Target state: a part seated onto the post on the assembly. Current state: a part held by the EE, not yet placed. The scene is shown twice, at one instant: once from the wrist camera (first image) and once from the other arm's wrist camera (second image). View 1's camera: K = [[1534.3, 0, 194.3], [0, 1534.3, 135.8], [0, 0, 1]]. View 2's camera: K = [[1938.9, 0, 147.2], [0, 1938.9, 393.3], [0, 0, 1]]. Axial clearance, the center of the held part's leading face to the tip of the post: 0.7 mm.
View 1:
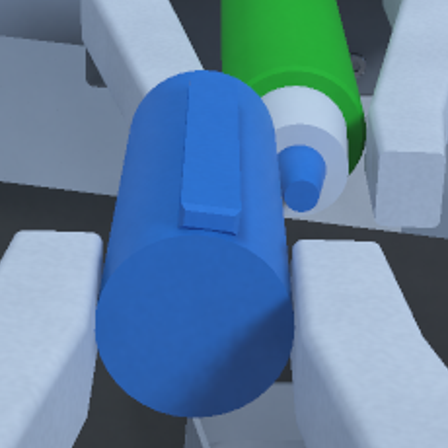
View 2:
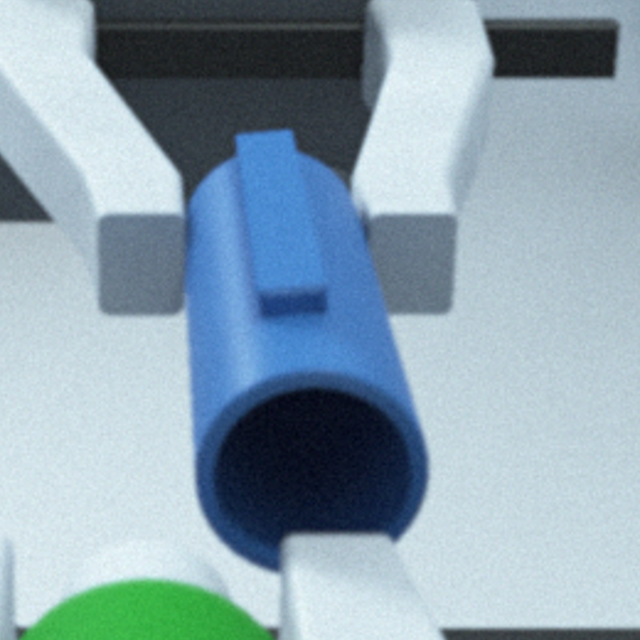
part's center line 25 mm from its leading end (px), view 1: (199, 211)
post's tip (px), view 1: (301, 196)
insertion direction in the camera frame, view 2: [0.00, 0.36, -0.93]
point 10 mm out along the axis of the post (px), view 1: (305, 230)
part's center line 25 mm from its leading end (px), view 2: (290, 348)
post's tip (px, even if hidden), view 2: (145, 569)
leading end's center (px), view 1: (202, 139)
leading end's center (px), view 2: (312, 477)
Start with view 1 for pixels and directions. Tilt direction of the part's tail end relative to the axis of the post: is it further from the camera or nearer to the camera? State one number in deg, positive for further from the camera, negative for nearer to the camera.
-3
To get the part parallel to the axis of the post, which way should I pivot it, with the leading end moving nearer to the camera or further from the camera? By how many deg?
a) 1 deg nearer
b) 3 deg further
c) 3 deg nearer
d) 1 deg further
c
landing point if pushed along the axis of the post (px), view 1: (202, 137)
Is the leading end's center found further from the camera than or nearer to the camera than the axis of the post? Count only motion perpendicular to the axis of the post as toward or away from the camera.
nearer
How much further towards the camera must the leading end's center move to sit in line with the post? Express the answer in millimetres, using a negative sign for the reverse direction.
-8.6
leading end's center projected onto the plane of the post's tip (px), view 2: (313, 480)
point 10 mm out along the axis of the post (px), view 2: (145, 515)
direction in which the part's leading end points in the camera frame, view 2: [0.00, 0.42, -0.91]
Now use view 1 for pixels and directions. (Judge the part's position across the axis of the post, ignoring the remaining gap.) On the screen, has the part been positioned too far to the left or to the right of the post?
It has been positioned too far to the left.
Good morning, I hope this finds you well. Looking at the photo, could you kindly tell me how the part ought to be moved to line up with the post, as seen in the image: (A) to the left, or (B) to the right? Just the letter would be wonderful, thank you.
B
